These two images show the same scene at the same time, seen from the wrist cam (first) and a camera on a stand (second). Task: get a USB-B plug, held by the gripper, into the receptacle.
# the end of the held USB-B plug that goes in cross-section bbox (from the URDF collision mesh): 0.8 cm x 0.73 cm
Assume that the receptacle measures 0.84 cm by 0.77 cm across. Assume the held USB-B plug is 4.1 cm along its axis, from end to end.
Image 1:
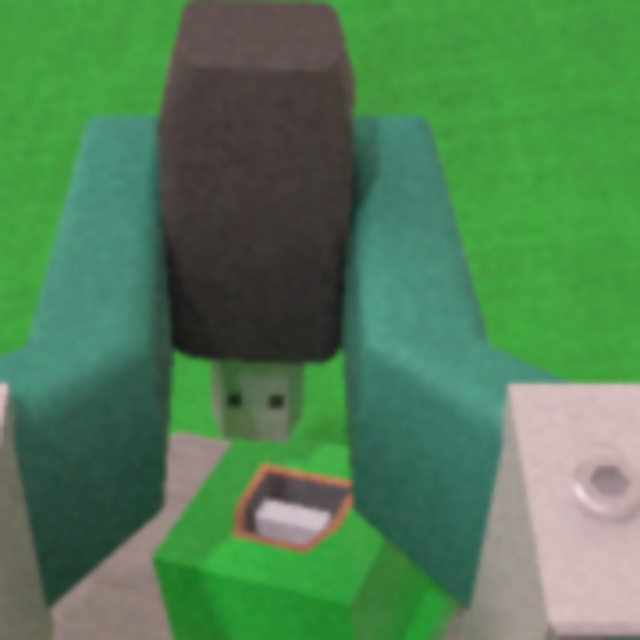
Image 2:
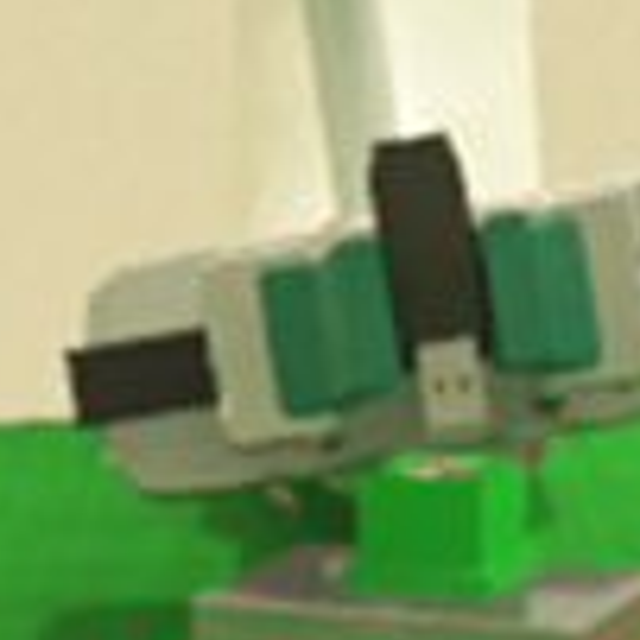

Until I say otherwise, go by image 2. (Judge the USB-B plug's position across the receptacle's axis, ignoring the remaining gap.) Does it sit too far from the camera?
No.
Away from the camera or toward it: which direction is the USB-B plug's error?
Toward the camera.
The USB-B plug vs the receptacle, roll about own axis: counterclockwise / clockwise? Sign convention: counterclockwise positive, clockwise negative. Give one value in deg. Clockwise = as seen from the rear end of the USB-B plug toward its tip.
+21
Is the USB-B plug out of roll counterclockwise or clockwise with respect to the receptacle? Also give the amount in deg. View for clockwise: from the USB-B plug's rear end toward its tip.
counterclockwise, 21 deg
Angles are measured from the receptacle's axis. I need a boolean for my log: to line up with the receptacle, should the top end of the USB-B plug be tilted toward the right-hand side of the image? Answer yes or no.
yes
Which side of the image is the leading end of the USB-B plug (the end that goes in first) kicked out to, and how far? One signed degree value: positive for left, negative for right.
-10°
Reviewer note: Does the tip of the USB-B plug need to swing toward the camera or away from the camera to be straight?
The tip needs to swing 13° away from the camera.
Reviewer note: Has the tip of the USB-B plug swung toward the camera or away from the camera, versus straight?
The tip has swung 13° toward the camera.
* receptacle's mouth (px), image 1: [291, 508]
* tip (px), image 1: [258, 409]
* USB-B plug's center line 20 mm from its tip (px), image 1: [257, 250]
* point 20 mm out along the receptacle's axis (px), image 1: [255, 321]
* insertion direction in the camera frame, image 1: [0.16, 0.86, 0.49]
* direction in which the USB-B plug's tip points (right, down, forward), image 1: [0.00, 0.73, 0.68]
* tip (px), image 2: [459, 427]
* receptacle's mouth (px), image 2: [442, 466]
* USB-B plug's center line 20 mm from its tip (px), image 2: [435, 286]
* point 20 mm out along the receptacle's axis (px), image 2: [442, 327]
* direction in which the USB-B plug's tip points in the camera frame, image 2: [0.17, 0.99, 0.00]
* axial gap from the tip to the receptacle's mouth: 6.7 mm
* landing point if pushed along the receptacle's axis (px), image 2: [459, 474]
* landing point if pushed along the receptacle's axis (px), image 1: [269, 466]
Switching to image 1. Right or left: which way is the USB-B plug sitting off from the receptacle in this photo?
left
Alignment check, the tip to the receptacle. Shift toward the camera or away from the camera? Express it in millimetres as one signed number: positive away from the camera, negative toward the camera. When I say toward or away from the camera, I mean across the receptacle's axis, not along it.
-6.1
